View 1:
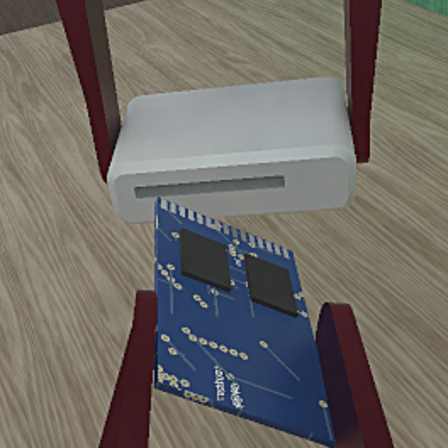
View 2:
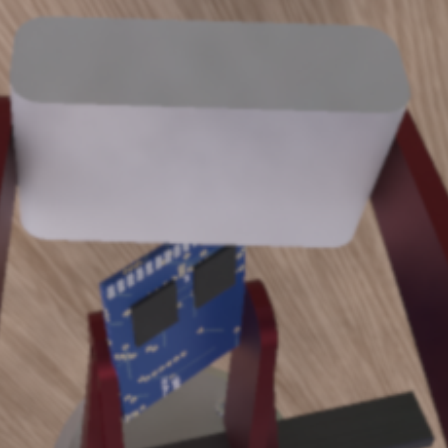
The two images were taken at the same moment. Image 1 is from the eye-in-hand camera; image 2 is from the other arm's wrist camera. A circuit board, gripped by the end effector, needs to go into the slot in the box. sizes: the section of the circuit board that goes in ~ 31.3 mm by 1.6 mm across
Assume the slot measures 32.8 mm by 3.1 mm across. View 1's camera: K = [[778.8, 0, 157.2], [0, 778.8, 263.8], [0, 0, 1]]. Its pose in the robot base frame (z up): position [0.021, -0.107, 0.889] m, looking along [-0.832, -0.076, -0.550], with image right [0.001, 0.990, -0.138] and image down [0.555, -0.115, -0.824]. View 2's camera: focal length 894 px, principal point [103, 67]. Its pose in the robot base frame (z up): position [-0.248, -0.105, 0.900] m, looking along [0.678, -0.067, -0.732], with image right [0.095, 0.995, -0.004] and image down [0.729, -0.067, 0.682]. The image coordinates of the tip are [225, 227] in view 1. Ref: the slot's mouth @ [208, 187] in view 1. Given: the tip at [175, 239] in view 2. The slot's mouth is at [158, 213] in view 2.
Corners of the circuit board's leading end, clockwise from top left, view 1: [157, 196], [292, 250], [288, 256], [154, 202]
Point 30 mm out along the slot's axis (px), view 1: [199, 273]
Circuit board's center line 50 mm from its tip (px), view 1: [247, 402]
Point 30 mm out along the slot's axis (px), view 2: [148, 303]
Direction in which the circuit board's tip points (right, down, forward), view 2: [-0.09, -0.71, -0.70]
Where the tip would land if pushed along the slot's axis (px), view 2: [181, 201]
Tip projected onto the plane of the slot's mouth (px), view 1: [227, 195]

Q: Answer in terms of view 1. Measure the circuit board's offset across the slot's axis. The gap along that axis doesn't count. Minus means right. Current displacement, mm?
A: -4.2 mm

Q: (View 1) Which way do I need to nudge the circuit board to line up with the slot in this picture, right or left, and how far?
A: Left, 4.2 mm

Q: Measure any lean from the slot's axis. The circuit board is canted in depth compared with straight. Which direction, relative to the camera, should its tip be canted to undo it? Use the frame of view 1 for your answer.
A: Toward the camera

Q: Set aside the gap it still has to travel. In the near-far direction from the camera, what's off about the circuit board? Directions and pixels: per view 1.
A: It's too far from the camera.

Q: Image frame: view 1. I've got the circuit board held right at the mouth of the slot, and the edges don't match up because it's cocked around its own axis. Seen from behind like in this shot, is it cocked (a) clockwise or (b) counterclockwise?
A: a

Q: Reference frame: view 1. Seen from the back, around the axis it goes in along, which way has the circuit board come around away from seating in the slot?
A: Clockwise

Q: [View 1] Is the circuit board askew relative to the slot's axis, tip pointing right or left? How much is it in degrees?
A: Left, 6 degrees

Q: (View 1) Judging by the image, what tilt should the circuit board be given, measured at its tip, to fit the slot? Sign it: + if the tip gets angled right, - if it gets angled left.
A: 6°

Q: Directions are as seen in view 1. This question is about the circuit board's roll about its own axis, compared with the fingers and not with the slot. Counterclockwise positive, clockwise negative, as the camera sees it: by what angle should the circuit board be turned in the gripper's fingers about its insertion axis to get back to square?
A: 22°

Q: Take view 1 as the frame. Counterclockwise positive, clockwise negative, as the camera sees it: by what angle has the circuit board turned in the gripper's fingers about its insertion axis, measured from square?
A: -22°

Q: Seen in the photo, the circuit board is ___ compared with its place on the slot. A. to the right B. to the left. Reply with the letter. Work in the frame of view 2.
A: A

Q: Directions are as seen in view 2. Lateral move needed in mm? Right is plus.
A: -3.4 mm
